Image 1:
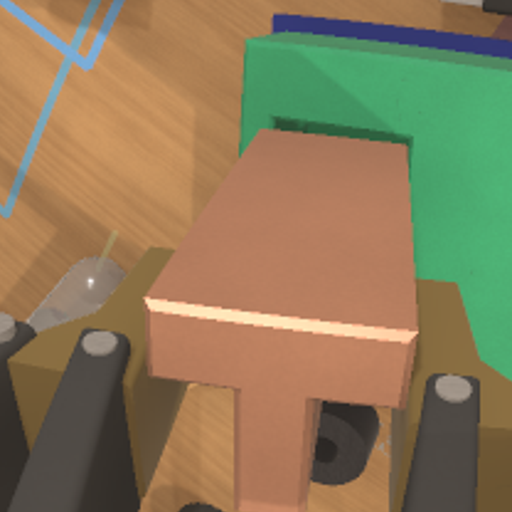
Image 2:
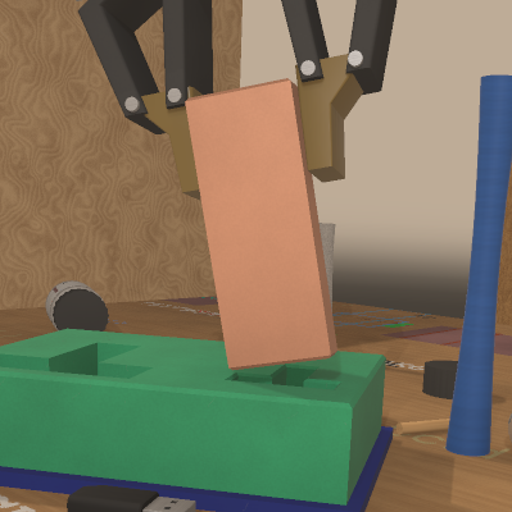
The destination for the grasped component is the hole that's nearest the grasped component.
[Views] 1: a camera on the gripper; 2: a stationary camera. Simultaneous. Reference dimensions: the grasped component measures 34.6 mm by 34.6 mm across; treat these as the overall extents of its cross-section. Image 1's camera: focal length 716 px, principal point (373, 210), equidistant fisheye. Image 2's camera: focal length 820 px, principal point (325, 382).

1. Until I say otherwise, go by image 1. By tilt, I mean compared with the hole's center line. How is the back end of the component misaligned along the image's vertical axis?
Tilted down

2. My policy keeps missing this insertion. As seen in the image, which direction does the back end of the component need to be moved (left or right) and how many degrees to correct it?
Left, 12 degrees

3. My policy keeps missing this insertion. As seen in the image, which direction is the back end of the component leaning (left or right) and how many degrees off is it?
Right, 12 degrees

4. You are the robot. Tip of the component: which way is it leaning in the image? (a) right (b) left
b
